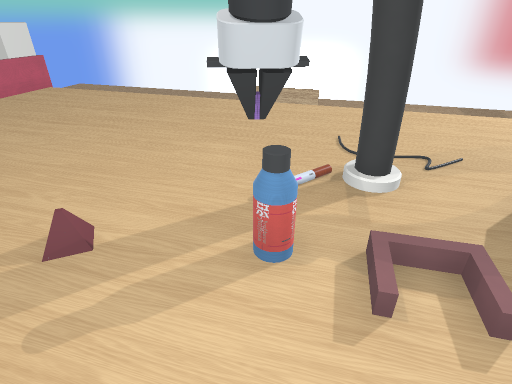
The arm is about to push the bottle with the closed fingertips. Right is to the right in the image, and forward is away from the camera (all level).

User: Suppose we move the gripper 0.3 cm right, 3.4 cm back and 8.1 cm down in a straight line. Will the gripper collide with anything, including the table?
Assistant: Yes
